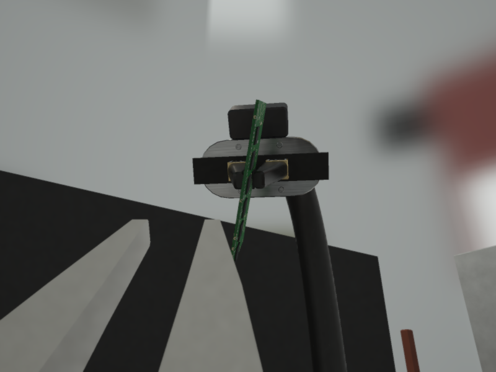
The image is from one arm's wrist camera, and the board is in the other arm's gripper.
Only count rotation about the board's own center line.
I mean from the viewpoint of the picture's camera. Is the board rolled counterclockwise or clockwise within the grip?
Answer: clockwise
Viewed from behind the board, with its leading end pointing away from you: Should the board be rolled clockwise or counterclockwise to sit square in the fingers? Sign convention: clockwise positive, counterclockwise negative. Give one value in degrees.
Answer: 13
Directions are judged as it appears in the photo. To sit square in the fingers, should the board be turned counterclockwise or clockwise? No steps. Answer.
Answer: counterclockwise
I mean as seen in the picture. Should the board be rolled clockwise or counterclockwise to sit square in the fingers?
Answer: counterclockwise
